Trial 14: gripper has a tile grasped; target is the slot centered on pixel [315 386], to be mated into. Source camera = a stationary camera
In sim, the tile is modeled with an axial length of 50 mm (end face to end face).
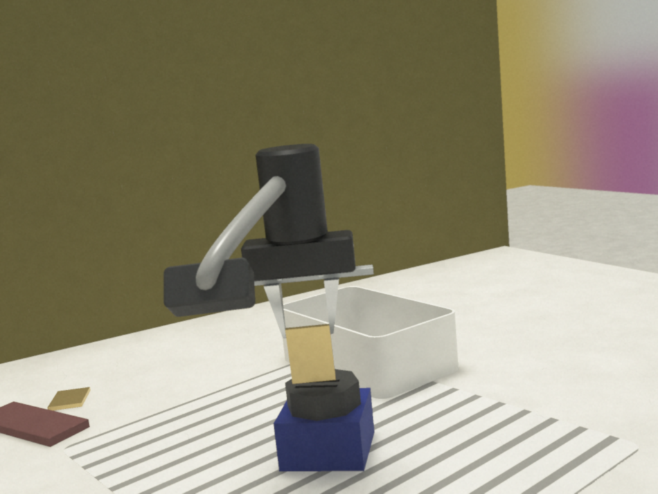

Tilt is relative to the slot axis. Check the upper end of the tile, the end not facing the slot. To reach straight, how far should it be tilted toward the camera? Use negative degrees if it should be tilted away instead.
-4.4°

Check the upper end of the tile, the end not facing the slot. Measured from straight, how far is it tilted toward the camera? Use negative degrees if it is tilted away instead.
4.4°

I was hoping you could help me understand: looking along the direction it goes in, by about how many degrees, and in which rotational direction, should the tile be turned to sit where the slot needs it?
9.0° clockwise
